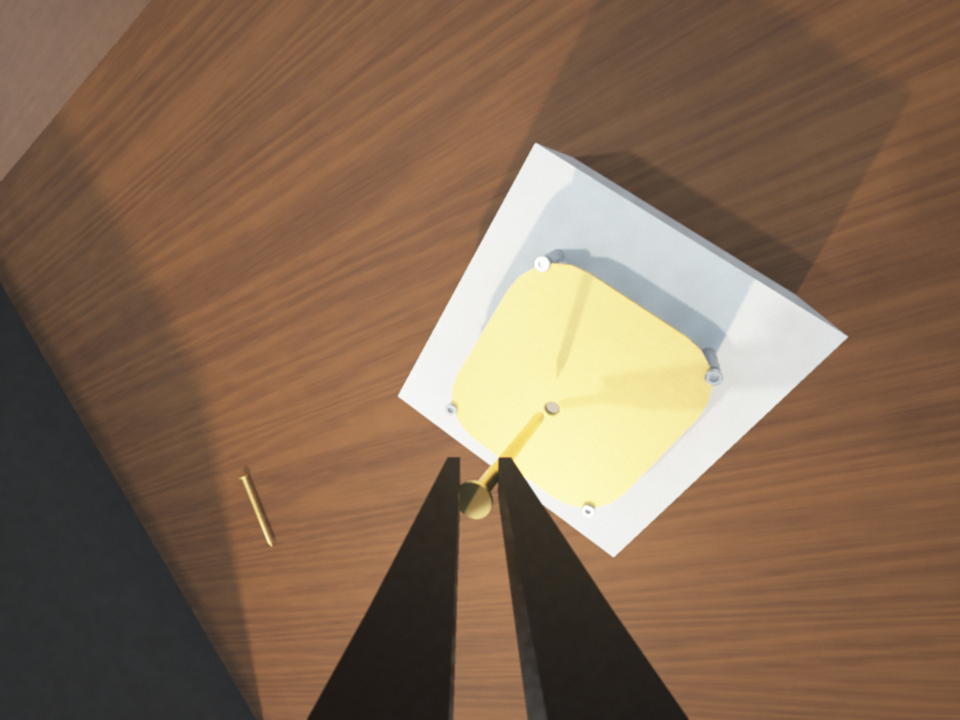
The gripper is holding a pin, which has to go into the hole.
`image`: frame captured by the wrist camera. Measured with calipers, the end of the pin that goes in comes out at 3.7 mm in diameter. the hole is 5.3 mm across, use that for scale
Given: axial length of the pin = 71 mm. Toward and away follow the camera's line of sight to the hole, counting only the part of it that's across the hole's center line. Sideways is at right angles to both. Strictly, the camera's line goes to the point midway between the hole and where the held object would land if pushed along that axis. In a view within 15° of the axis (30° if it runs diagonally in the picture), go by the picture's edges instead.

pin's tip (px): [542, 413]
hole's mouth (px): [551, 408]
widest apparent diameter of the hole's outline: 15 px
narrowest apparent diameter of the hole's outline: 13 px
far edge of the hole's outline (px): [548, 414]
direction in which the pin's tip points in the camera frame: [0.35, -0.16, 0.92]
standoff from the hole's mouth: 9.3 mm
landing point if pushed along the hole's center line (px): [548, 402]

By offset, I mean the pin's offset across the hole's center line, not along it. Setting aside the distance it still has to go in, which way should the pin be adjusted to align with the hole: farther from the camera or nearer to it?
Farther

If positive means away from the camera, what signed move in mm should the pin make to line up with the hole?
+1.4 mm

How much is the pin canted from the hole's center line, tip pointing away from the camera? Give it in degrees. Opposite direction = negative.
+9

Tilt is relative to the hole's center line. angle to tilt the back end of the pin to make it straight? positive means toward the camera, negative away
-9°

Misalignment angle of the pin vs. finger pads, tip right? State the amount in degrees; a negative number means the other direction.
+21
